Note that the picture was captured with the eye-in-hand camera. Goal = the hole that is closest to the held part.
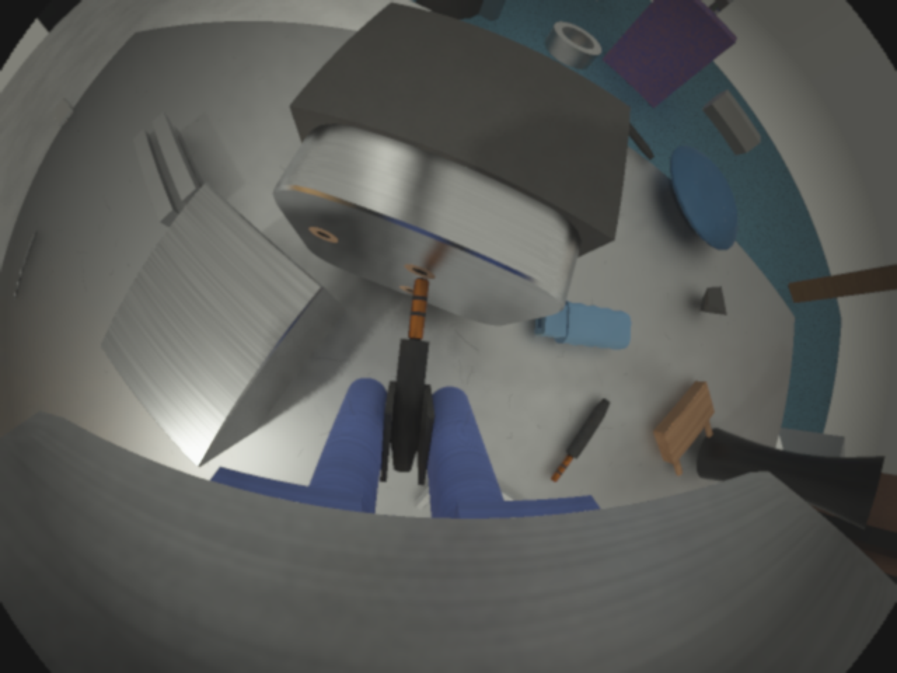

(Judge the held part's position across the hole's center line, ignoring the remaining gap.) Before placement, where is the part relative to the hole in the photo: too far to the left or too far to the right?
It's too far to the right.

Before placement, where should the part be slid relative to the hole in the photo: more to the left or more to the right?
It should be slid more to the left.

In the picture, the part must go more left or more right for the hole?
More left

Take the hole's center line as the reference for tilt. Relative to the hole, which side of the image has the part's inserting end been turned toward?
Left

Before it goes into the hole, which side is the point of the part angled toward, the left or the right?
It's angled toward the left.

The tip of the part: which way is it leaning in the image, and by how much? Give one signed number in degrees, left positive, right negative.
14°
